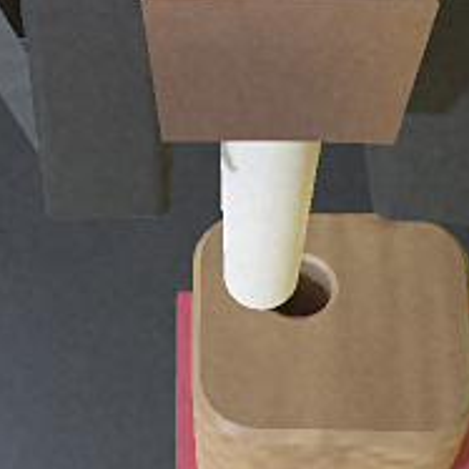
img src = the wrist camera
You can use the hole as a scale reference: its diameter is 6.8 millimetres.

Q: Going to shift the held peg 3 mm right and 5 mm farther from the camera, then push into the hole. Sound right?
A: No. Tilt the held peg's rear end 14° farther from the camera, pivoting on its tip. Then make that move, and guide it straight in.
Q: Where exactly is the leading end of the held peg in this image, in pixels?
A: [261, 275]
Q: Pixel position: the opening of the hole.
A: [297, 285]
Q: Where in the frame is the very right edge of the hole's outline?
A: [332, 288]
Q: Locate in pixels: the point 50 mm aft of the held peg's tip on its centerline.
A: [278, 20]
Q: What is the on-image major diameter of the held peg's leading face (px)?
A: 73 px
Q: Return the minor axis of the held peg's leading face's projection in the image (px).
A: 67 px
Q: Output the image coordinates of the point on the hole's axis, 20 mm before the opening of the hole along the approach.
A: [309, 170]
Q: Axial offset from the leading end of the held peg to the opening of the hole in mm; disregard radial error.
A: 10 mm
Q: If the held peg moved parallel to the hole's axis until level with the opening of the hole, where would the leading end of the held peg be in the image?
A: [258, 326]
